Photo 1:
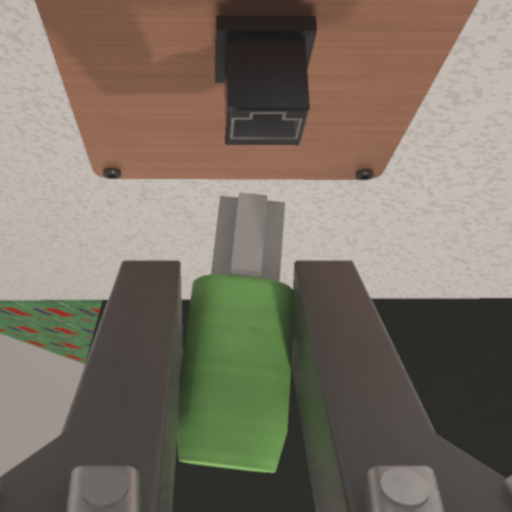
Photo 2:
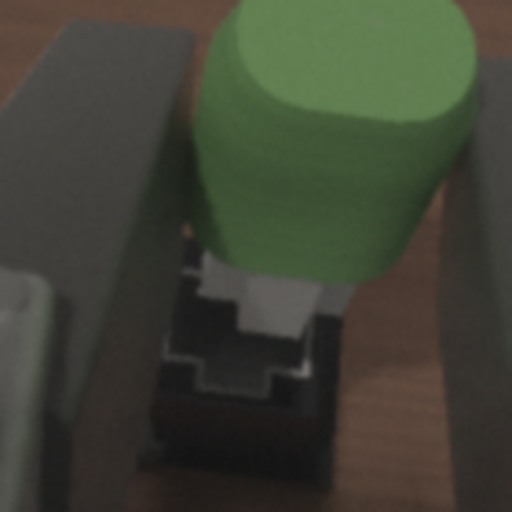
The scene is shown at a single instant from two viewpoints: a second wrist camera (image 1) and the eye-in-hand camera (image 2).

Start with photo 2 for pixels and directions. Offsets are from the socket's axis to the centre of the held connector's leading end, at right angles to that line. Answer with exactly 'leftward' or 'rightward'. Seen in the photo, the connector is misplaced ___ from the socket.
rightward
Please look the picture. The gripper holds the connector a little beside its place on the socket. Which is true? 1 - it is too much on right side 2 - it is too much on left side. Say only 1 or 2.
1
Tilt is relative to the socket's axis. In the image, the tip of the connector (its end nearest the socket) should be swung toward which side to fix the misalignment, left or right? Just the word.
right
